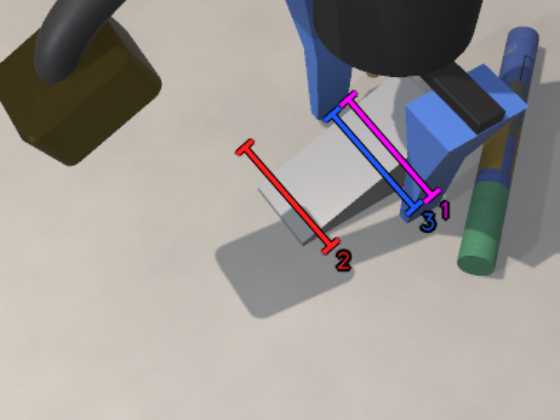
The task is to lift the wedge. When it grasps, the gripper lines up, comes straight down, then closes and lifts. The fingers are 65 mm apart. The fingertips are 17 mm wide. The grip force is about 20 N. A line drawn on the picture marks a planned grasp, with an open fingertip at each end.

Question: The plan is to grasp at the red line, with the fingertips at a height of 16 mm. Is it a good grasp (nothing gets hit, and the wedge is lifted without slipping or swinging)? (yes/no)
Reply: no
